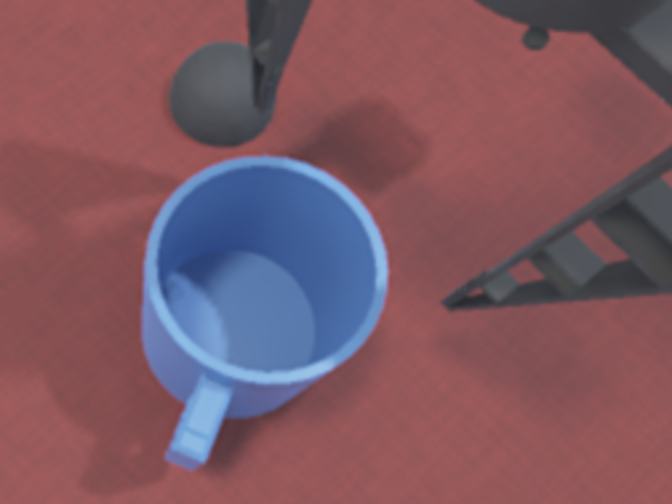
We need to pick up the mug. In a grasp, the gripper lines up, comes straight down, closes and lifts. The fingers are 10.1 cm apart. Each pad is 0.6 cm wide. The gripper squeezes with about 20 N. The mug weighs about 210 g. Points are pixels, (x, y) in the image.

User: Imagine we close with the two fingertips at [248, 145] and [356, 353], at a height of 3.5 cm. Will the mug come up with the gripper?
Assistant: No.
